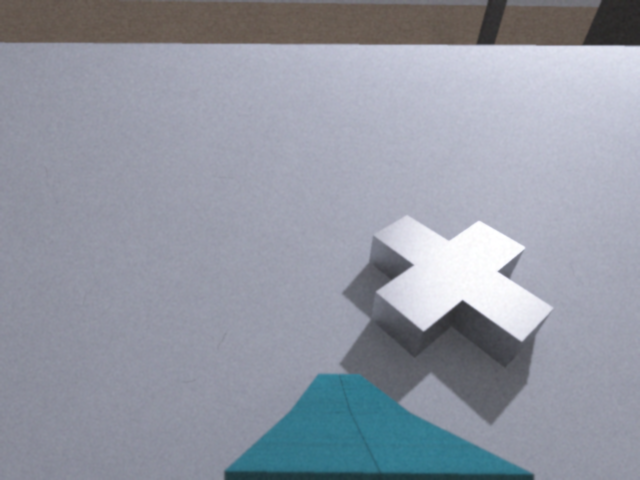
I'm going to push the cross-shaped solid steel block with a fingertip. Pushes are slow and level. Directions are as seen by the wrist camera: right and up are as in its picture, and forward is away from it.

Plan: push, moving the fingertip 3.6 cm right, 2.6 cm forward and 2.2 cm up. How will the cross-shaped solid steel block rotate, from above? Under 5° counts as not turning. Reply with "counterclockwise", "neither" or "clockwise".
neither

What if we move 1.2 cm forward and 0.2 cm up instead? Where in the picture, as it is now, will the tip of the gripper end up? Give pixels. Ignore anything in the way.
[336, 368]
